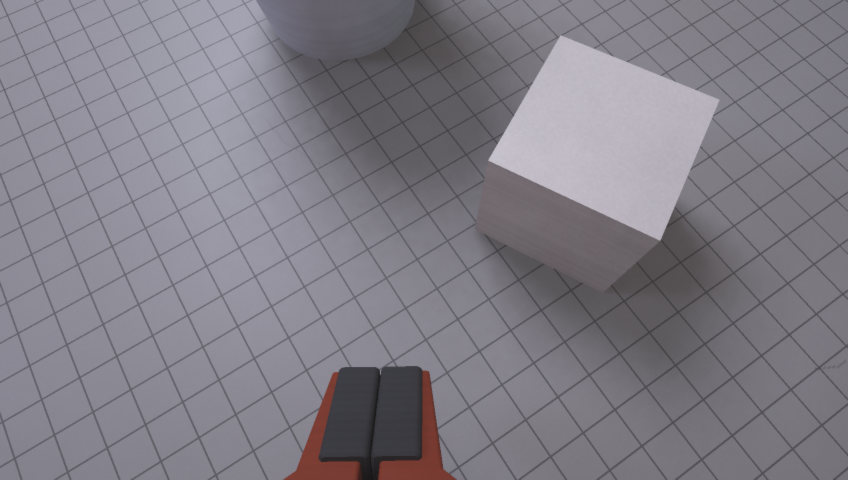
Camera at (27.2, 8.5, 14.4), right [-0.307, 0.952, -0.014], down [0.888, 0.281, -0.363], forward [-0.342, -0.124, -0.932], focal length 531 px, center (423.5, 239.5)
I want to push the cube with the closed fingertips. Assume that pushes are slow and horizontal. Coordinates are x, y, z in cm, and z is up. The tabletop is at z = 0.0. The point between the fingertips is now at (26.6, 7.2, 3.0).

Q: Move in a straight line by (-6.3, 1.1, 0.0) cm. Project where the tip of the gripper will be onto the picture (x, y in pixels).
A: (510, 153)

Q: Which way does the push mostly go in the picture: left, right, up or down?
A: up

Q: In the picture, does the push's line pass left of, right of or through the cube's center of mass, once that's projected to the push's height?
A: Left of it

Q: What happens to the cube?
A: It slides, and turns clockwise by about 25° (seen from above).
